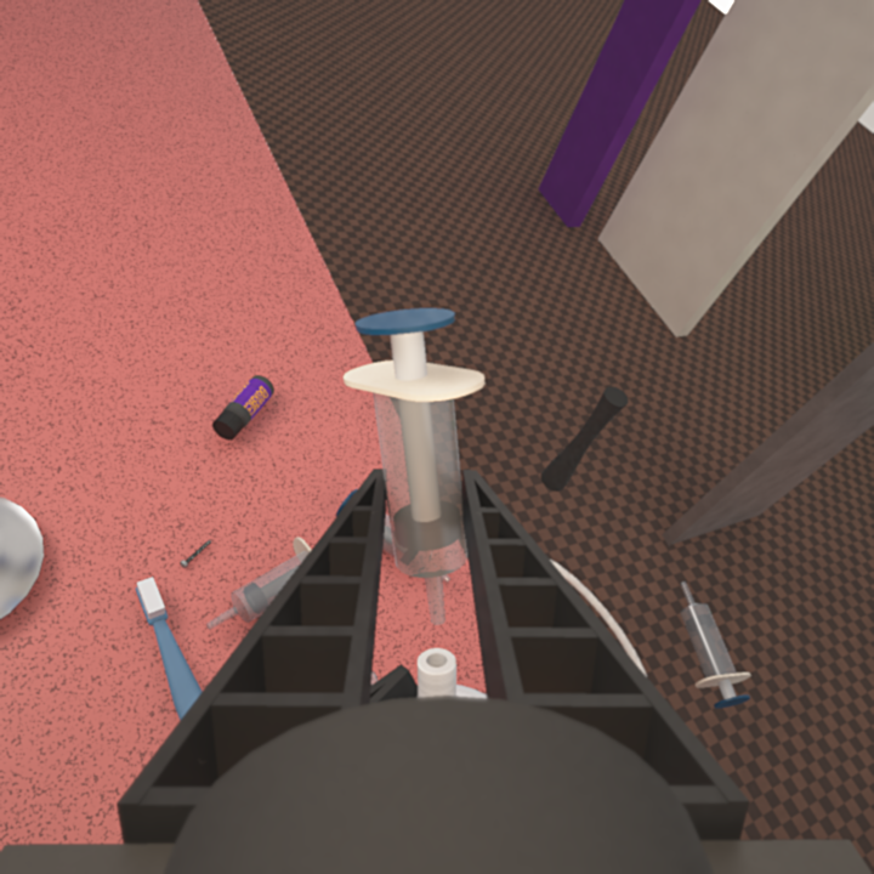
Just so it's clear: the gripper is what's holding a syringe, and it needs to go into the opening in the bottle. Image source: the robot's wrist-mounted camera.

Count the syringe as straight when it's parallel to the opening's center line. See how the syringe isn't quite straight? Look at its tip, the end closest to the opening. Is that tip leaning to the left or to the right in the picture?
Right
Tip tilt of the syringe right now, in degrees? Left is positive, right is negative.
-5°
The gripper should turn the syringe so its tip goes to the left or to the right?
So the tip goes to the left.
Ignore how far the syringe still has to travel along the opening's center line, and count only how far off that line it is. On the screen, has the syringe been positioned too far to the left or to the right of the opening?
It has been positioned too far to the right.
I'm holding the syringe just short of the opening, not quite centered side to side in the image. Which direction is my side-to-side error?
Rightward.
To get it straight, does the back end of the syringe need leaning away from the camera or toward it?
Toward the camera
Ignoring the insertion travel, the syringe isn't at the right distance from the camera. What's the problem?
It's too far from the camera.
